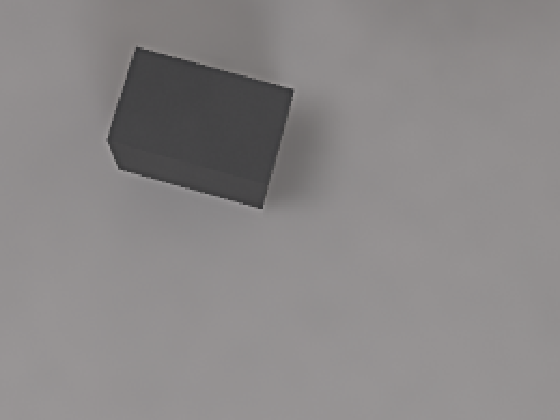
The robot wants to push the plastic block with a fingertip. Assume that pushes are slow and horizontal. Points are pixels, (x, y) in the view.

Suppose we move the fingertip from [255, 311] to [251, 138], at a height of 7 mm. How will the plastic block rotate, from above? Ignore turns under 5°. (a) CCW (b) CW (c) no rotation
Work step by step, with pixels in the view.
In the view, it goes mostly up.
The center of mass is at [201, 131]. Projected to the push's height, it's at [202, 140].
The push's line passes right of the center of mass.
Pushing up, right of the center of mass, turns it counterclockwise.
Answer: a
